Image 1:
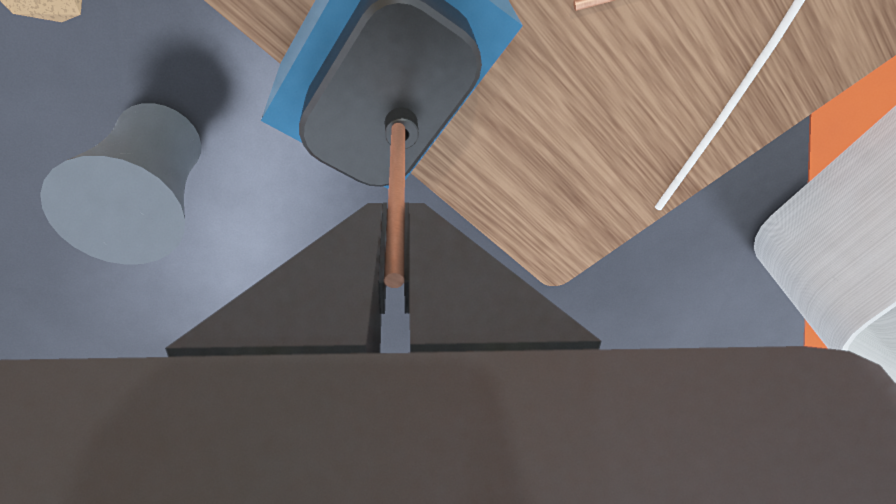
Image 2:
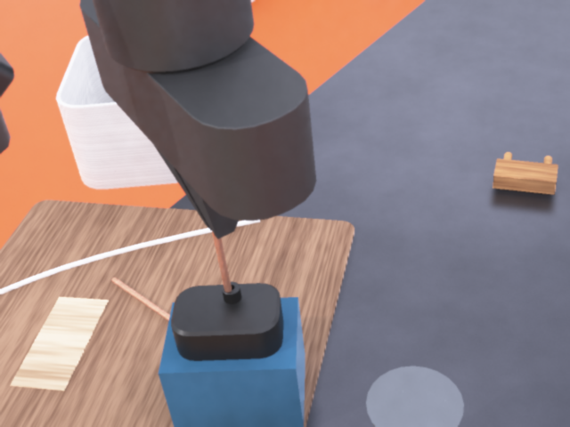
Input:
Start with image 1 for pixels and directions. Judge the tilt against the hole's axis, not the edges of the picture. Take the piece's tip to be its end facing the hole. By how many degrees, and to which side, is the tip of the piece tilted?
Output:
2° to the right
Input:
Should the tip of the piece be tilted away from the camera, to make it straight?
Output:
No
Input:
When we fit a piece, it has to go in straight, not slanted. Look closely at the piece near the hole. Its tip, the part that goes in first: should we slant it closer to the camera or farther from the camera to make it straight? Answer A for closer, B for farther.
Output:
A
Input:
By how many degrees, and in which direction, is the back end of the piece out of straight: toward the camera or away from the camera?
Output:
2°, toward the camera
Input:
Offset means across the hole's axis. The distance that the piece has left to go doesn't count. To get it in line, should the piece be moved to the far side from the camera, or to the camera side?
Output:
To the far side from the camera, 2 mm.
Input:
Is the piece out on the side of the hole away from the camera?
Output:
No
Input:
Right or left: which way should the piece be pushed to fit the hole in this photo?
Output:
It should be pushed to the right.
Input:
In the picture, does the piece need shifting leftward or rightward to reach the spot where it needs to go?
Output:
It needs shifting rightward.
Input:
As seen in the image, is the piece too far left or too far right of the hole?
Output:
Too far left
